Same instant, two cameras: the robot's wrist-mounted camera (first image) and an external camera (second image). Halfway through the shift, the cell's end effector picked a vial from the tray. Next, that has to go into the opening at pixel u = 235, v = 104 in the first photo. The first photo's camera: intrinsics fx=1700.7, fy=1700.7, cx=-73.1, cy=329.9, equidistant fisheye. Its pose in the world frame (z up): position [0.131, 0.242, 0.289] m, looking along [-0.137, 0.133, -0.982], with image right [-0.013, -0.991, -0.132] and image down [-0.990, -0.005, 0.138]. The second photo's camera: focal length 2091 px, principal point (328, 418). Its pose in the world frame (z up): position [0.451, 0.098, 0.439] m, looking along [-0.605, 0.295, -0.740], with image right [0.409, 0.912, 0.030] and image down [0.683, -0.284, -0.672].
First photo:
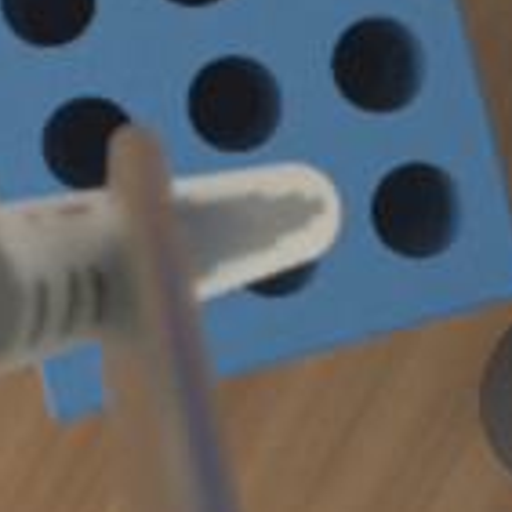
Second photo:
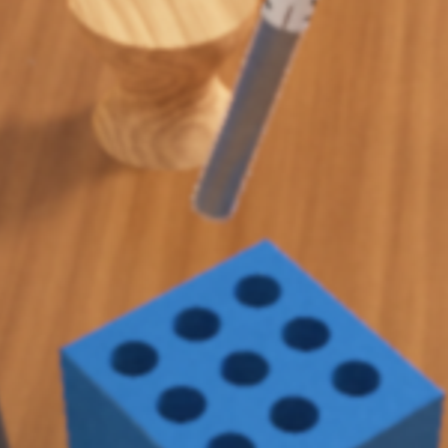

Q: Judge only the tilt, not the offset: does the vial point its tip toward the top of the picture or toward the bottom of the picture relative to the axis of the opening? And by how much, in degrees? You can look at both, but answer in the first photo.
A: 0°

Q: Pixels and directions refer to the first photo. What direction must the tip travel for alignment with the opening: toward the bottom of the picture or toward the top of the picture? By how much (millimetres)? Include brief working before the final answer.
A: Tip at (294, 212), opening at (235, 104)
Gap along the axis ≈ 43.5 mm
Pushed straight in, it lands at (266, 188)
Its miss has a component of 83.9 px toward the bottom of the picture
Scale that way ≈ 7.96 px/mm
Offset = 83.9 / 7.96 = 10.5 mm
=> up, 10.5 mm
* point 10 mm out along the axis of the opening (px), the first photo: (239, 104)
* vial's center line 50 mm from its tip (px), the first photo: (116, 257)
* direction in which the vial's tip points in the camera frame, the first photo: [0.46, -0.13, 0.88]
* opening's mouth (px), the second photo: (244, 368)
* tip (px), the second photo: (210, 210)
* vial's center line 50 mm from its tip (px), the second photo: (281, 25)
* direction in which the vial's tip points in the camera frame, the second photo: [-0.34, 0.73, 0.59]
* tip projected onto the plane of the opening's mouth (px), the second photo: (212, 343)
